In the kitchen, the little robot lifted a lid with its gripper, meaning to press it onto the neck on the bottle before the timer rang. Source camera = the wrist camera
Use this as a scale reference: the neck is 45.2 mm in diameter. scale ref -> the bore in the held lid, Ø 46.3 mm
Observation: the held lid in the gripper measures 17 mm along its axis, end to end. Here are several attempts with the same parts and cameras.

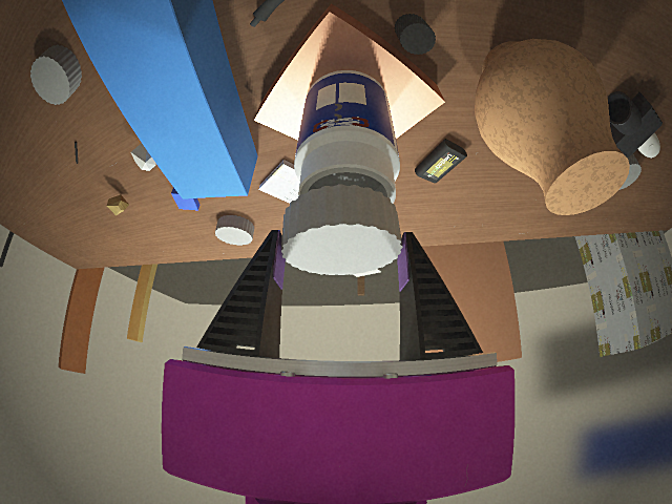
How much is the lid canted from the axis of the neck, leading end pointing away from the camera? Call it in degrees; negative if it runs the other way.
0
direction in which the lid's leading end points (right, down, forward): [-0.03, -0.91, 0.42]
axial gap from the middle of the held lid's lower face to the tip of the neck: 9.4 mm

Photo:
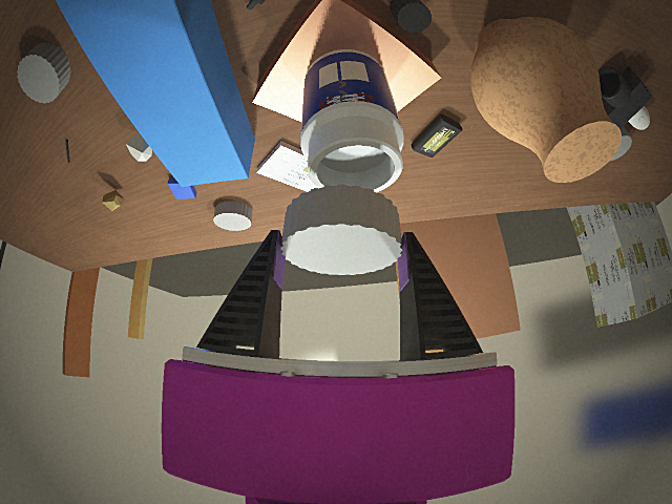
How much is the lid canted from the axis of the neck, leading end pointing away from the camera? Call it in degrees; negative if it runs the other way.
+4
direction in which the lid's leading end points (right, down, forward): [0.02, -0.91, 0.42]
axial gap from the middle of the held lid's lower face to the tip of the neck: 21.8 mm
